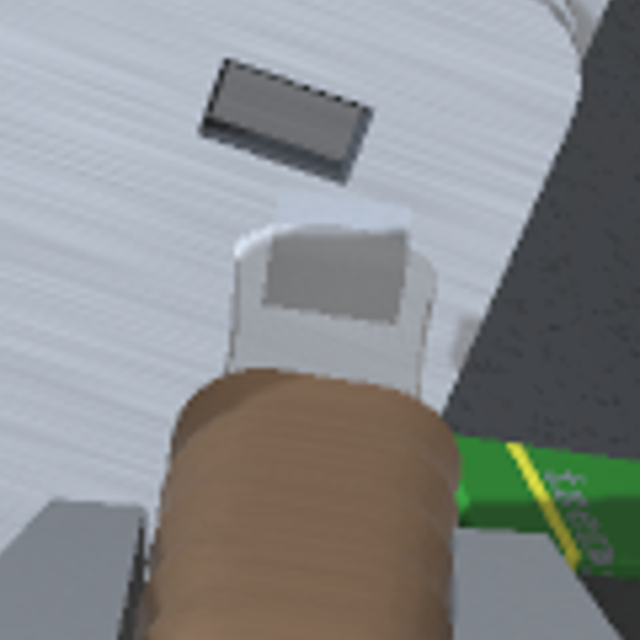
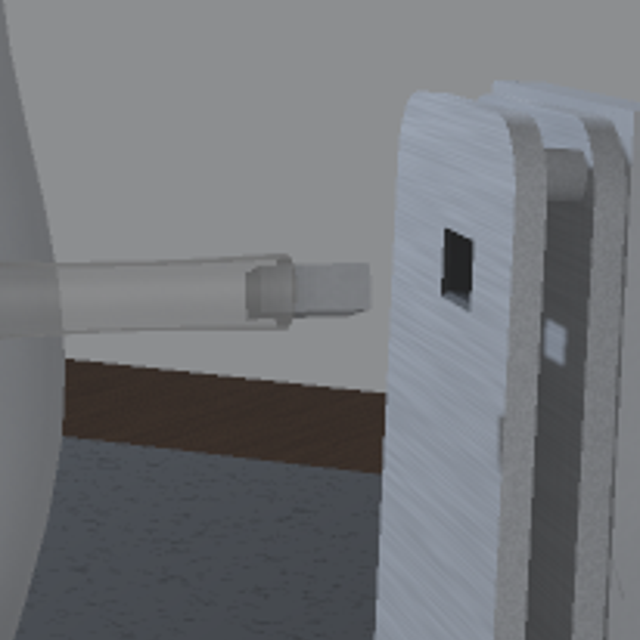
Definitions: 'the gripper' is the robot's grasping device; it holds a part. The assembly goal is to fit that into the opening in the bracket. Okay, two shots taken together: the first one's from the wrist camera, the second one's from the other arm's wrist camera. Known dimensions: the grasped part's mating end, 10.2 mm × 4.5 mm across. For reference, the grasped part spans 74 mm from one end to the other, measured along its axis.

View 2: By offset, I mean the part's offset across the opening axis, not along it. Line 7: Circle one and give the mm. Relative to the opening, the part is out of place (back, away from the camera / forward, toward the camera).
Forward, toward the camera, 5.4 mm
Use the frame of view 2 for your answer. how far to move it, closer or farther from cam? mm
farther, 5.4 mm
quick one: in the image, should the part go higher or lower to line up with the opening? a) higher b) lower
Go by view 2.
a
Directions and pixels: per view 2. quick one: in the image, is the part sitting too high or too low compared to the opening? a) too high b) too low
b
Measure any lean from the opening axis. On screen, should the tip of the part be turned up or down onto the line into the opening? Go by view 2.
down
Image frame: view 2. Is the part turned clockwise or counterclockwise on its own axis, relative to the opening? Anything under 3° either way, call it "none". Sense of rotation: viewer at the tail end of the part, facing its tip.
counterclockwise
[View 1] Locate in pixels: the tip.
(341, 220)
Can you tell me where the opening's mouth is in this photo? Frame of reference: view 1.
(285, 122)
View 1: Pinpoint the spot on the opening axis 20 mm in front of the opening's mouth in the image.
(274, 234)
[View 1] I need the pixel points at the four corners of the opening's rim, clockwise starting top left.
(228, 66), (366, 113), (341, 177), (206, 131)
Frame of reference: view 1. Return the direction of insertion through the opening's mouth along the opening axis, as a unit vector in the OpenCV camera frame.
[0.03, -0.58, 0.81]
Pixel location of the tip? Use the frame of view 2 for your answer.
(361, 289)
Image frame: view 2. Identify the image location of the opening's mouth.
(457, 269)
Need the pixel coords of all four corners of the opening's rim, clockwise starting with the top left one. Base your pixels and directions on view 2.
(445, 233), (472, 246), (469, 306), (442, 291)
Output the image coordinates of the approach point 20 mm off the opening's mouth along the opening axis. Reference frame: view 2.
(258, 264)
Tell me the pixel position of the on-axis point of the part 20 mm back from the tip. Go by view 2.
(154, 295)
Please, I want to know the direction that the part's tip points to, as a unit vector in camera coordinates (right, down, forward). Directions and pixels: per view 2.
[0.98, -0.01, 0.22]
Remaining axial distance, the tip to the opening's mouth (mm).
10.7 mm
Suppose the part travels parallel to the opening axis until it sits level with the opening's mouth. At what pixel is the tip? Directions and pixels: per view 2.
(469, 291)
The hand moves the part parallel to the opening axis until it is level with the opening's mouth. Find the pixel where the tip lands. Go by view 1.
(344, 161)
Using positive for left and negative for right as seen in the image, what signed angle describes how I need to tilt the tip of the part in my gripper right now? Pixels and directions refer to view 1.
2°
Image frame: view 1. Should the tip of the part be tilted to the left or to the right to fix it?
The tip should be tilted to the left.
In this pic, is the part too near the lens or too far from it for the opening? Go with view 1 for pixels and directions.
Too far
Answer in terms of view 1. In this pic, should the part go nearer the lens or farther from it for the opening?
Nearer
